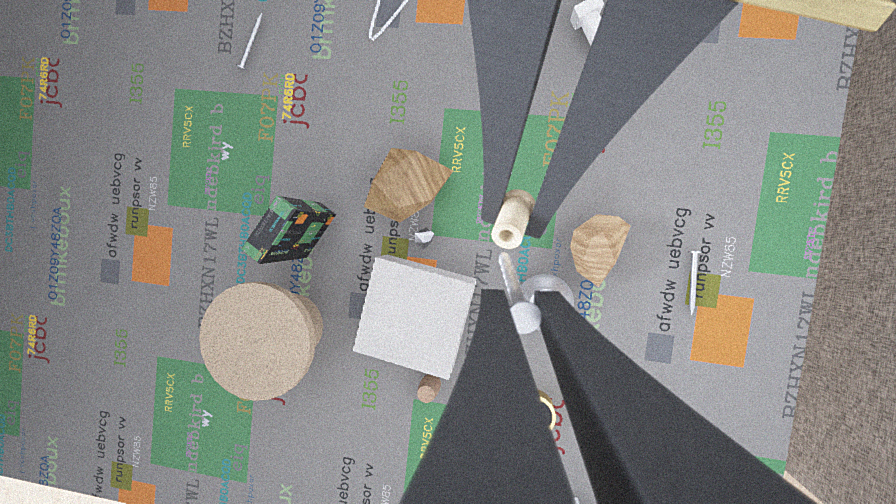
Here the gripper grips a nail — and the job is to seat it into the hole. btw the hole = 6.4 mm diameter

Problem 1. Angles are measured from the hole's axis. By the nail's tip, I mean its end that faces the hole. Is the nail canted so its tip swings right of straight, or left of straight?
Left
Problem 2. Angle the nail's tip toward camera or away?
toward
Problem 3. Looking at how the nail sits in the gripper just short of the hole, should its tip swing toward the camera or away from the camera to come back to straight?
Its tip should swing 24° toward the camera.
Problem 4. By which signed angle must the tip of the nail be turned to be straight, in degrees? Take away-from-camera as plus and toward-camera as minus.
-24°
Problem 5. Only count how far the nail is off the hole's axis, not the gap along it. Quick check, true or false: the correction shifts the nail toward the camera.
True
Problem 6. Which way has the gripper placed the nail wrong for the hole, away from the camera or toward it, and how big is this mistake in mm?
Away from the camera, 7.3 mm.
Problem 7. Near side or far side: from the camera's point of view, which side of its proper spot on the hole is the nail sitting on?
Far side
